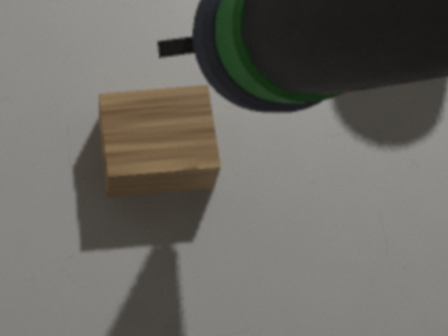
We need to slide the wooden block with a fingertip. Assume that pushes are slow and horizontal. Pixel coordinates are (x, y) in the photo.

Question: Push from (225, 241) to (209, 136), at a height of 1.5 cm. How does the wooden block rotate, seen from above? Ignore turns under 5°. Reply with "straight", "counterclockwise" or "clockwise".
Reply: counterclockwise
